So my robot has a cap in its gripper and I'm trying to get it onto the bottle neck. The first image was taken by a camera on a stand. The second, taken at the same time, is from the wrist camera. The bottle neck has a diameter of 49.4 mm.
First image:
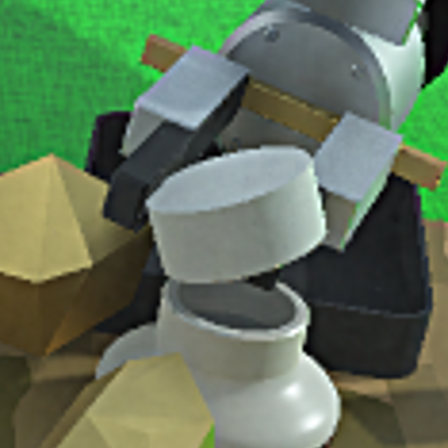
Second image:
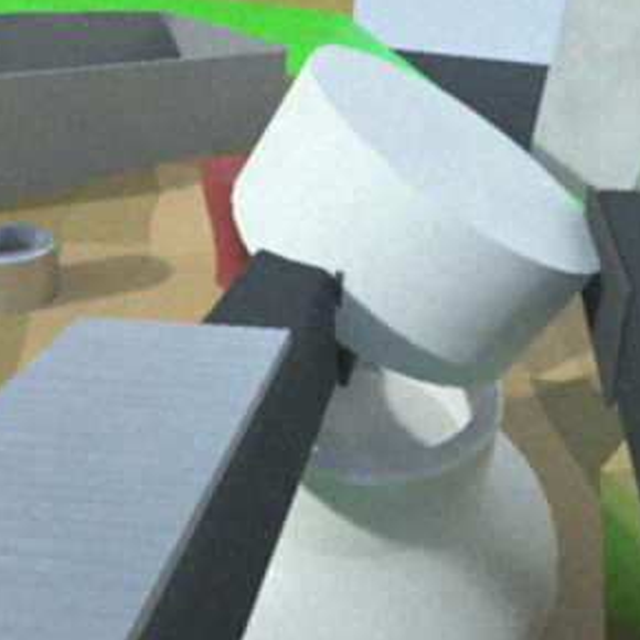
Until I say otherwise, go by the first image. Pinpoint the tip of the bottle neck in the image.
(236, 300)
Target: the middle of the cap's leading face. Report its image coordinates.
(244, 249)
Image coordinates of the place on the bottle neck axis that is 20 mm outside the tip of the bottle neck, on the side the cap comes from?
(247, 245)
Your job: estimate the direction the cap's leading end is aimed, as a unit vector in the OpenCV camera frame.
[0.26, 0.83, 0.50]
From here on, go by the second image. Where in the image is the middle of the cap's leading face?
(384, 261)
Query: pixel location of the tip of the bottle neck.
(366, 371)
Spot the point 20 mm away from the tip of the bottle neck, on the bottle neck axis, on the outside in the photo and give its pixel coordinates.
(381, 271)
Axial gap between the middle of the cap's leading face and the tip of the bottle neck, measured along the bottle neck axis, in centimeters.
2.03 cm
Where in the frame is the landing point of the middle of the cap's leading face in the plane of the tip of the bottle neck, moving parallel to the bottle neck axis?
(370, 359)
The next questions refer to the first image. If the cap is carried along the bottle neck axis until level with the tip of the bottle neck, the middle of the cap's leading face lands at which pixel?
(233, 304)
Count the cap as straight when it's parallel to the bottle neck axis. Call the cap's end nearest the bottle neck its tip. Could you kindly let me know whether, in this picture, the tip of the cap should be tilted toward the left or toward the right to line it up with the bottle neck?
The tip should be tilted toward the left.
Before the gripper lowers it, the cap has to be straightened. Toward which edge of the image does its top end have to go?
Right
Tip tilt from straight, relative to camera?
4.7° toward the camera.
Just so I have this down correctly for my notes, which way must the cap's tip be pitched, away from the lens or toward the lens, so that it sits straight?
Away
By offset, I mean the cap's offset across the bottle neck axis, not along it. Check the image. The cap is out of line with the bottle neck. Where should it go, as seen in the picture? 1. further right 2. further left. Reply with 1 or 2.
1
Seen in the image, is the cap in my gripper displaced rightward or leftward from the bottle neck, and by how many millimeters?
Leftward, 0.7 mm
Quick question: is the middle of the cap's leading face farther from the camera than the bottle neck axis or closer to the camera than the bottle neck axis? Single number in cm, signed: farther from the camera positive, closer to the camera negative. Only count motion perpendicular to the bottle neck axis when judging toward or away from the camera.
-0.33
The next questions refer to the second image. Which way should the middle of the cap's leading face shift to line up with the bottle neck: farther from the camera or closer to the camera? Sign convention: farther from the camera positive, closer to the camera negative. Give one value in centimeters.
-0.34
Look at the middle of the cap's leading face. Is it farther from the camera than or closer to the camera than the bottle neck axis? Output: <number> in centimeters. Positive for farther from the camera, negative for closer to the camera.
0.34
